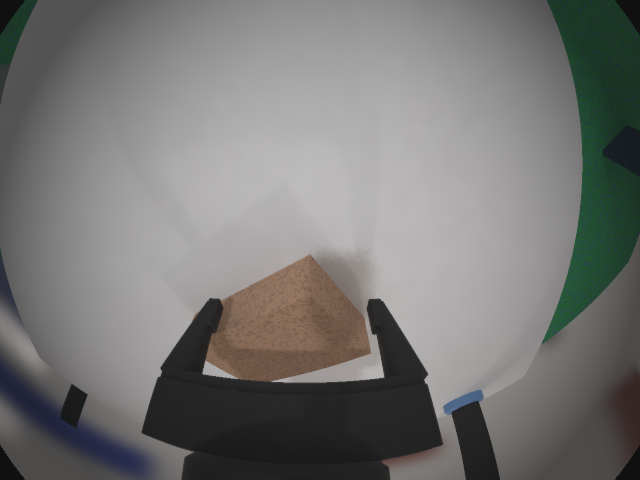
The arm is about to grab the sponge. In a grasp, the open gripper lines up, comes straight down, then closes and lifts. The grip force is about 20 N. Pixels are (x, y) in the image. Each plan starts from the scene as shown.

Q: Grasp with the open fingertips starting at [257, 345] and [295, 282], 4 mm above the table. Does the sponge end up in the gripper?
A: No

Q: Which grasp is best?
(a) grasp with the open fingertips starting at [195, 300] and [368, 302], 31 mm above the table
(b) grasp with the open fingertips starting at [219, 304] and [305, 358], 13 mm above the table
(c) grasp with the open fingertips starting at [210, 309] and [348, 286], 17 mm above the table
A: (b)

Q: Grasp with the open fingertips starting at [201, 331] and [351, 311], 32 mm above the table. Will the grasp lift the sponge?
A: No

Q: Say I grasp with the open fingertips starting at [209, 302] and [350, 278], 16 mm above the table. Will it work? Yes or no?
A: No

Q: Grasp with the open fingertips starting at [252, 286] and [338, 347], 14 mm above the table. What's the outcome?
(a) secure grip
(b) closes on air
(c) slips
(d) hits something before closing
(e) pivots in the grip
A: a

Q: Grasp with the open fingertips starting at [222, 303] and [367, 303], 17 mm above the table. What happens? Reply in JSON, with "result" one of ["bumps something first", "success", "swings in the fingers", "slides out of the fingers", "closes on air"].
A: {"result": "slides out of the fingers"}

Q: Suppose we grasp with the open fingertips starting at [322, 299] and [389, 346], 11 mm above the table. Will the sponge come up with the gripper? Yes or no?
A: No

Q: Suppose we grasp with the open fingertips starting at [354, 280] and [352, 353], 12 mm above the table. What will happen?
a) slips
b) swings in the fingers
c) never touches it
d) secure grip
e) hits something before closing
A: a
